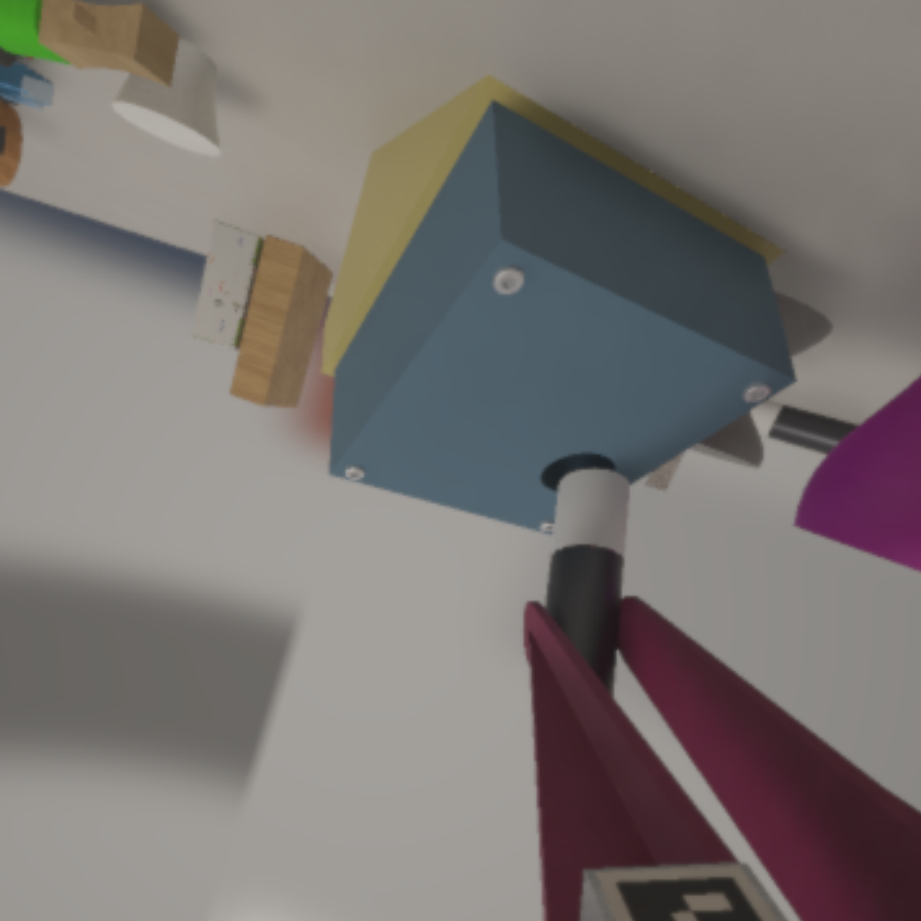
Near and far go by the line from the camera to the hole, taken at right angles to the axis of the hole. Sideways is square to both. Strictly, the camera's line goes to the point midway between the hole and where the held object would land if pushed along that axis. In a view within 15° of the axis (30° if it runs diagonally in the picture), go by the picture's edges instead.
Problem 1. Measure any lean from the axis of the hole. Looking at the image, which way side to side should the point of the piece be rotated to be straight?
Left
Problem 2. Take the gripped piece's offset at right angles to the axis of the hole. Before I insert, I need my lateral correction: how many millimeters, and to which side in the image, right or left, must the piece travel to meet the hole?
3.9 mm, left
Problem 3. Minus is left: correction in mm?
-3.9 mm
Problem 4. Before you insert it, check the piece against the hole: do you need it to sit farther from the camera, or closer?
Closer
